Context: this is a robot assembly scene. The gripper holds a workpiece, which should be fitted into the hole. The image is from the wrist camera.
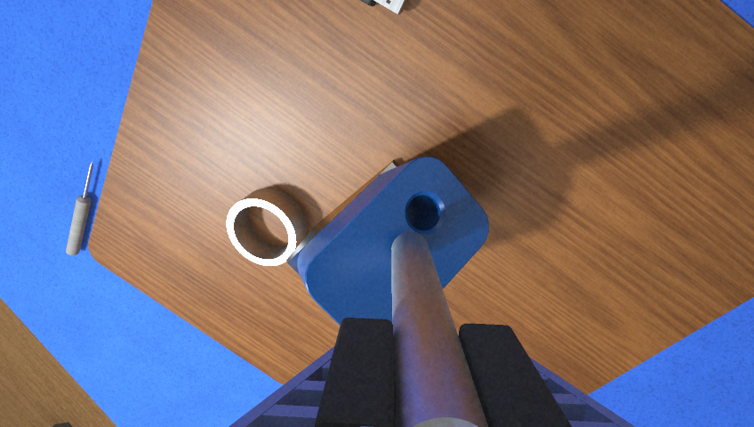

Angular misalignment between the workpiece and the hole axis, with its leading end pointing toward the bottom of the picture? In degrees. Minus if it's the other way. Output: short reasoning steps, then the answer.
Leading end at x=410, y=249
50 mm back along its center line: x=421, y=321
If it were straight, that would be at x=489, y=267
The difference has a component of 58.7 px toward the bottom of the picture
At about 4.59 px/mm, that's 58.7 / 4.59 = 12.8 mm
Its tail end leans asin(12.8 / 50) = 15° that way, so its leading end points toward the top of the picture
=> -15
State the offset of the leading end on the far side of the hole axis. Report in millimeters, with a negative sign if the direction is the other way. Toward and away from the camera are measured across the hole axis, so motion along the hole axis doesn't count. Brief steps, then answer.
Leading end at x=410, y=249, hole at x=425, y=212
Gap along the axis ≈ 4.4 mm
Pushed straight in, it lands at x=405, y=248
Its miss has a component of 16.9 px nearer to the camera
Scale that way ≈ 2.56 px/mm
Offset = 16.9 / 2.56 = 6.6 mm
=> -6.6
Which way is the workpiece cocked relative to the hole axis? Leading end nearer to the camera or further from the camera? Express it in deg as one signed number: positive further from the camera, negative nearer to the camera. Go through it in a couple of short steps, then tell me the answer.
Leading end at x=410, y=249
50 mm back along its center line: x=421, y=321
If it were straight, that would be at x=489, y=267
The difference has a component of 55.9 px nearer to the camera
At about 4.12 px/mm, that's 55.9 / 4.12 = 13.6 mm
Its tail end leans asin(13.6 / 50) = 16° that way, so its leading end points further from the camera
=> 16
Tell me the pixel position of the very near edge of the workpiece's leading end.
x=391, y=247
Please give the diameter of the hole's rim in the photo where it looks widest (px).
36 px
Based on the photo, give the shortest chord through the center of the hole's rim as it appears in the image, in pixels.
33 px
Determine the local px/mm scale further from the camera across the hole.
2.5
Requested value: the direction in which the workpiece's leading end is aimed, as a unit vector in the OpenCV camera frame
[0.03, -0.22, 0.98]
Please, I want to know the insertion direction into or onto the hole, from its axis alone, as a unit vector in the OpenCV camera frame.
[-0.27, 0.02, 0.96]
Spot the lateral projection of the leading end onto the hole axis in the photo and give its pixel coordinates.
x=430, y=212
